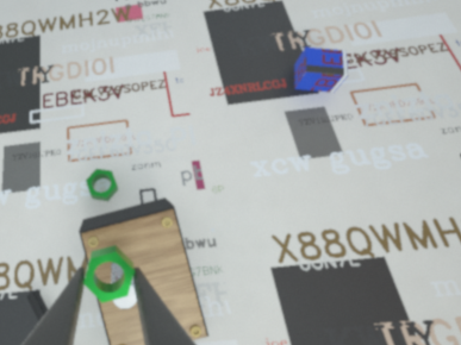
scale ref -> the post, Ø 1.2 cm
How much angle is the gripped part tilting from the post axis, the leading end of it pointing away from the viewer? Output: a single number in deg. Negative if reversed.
0.0
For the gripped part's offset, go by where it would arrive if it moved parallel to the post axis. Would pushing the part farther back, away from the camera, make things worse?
No
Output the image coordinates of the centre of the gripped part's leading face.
(109, 268)
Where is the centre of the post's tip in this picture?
(124, 296)
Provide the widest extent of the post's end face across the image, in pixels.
26 px
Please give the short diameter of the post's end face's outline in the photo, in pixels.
25 px
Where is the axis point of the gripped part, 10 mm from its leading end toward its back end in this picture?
(109, 277)
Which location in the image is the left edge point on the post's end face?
(112, 297)
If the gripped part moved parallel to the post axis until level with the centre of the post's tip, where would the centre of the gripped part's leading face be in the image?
(109, 268)
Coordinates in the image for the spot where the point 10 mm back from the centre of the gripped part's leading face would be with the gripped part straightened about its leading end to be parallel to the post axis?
(109, 277)
